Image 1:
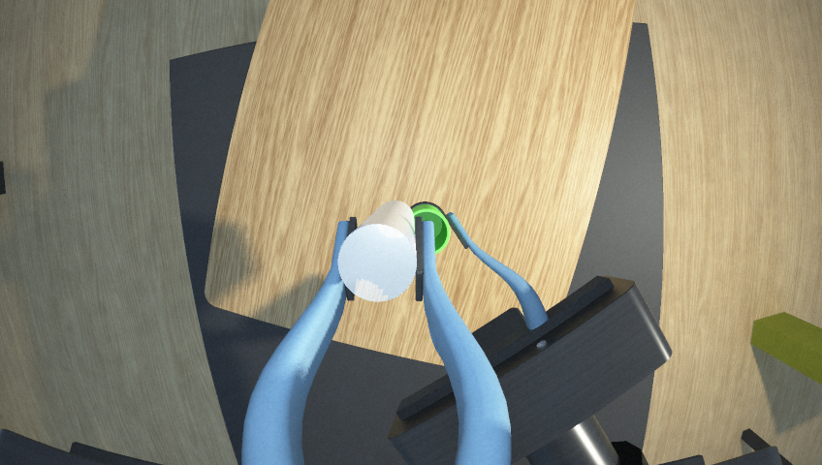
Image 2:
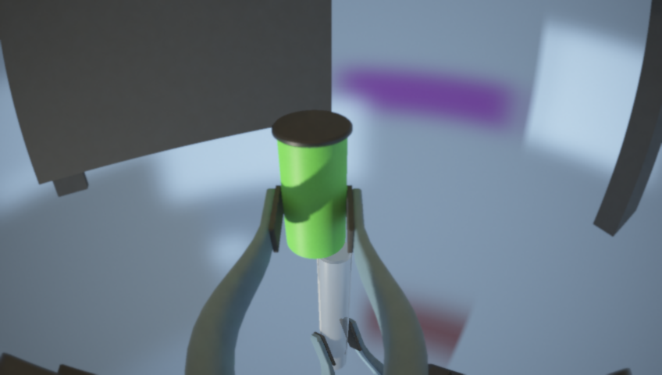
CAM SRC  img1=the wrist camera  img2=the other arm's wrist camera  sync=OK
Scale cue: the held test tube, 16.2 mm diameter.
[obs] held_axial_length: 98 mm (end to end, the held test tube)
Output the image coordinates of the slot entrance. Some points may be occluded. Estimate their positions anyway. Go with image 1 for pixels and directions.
(426, 232)
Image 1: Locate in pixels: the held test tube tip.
(395, 219)
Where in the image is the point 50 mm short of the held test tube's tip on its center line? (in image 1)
(388, 234)
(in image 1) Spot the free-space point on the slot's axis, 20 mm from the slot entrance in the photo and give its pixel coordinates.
(427, 237)
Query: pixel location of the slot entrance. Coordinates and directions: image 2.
(316, 238)
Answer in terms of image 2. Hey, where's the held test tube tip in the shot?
(334, 249)
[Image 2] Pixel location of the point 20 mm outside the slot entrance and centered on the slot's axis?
(317, 274)
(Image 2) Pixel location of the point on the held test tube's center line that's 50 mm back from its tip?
(334, 316)
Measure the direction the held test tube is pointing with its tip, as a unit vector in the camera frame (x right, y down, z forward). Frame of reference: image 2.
[0.01, -0.85, -0.53]
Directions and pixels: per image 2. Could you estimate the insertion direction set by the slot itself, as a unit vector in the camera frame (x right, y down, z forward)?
[0.00, -0.84, -0.55]
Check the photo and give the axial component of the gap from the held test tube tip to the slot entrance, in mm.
19 mm
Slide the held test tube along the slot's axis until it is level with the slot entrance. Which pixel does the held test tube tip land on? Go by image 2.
(334, 216)
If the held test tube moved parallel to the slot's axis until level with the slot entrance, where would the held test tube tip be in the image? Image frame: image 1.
(397, 216)
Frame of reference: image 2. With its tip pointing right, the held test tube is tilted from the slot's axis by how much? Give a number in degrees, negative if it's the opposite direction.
0
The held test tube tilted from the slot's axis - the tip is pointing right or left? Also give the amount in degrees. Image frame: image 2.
0°
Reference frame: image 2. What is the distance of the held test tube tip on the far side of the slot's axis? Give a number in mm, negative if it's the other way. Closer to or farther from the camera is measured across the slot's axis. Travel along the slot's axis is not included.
14
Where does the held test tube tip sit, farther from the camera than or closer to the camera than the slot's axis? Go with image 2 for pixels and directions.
Farther
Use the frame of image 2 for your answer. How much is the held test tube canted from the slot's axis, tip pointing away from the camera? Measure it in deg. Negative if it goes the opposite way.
1
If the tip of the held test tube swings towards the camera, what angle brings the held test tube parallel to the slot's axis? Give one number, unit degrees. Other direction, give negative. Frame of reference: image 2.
1
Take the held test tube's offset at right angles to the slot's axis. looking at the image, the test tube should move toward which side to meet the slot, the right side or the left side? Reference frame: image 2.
the left side
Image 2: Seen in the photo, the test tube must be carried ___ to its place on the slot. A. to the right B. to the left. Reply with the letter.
B
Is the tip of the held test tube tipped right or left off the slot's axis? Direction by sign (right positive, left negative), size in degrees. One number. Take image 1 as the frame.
-1
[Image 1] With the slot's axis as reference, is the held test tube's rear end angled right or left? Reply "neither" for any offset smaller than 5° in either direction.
neither
